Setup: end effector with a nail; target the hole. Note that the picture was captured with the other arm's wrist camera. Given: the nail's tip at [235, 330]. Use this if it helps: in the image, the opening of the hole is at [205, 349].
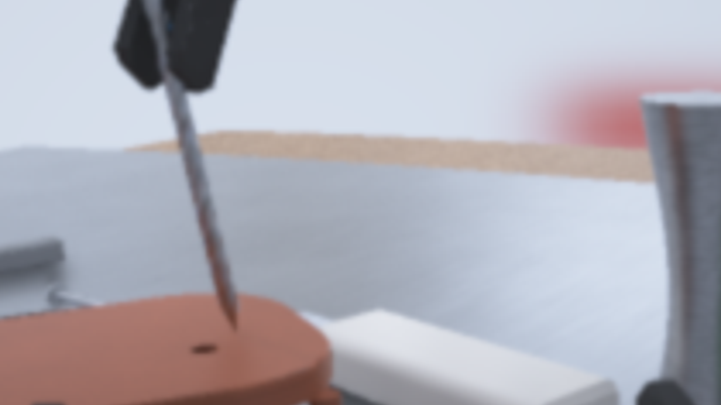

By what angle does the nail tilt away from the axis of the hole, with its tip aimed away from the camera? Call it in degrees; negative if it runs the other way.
3
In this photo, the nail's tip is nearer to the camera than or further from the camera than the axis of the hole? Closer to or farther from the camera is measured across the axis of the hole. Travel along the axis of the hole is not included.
further
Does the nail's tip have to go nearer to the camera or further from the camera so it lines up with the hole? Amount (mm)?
nearer, 8 mm
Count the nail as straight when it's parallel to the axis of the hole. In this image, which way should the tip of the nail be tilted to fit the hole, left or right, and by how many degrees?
Left, 9 degrees
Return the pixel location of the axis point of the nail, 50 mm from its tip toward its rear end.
[161, 32]
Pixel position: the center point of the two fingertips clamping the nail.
[160, 79]
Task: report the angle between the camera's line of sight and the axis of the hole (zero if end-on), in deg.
72 deg
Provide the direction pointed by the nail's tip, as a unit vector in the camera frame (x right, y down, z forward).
[0.22, 0.93, 0.29]
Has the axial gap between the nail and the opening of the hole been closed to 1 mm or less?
yes
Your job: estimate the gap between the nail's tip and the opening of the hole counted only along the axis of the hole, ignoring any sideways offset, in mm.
0 mm
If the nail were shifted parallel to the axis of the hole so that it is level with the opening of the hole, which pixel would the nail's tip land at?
[235, 331]
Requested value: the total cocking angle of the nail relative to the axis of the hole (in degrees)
10 deg
